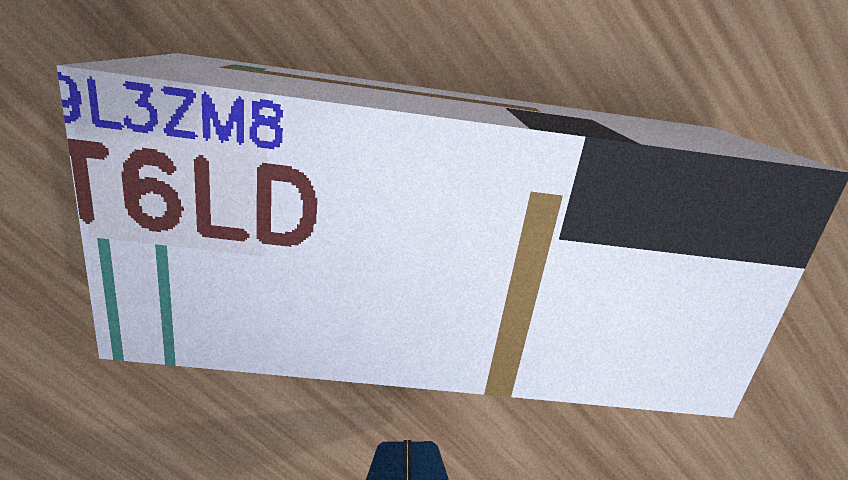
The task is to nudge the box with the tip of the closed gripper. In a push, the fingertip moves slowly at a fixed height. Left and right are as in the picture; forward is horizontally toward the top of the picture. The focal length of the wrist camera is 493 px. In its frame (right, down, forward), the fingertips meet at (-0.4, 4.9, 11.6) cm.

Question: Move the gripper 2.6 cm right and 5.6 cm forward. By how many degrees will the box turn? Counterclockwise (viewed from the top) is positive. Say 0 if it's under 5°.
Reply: 24

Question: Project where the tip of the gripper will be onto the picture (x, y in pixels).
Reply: (537, 224)

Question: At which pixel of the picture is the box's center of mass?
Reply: (444, 228)

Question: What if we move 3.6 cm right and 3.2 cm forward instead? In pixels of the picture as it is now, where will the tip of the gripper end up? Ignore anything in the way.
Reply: (575, 330)
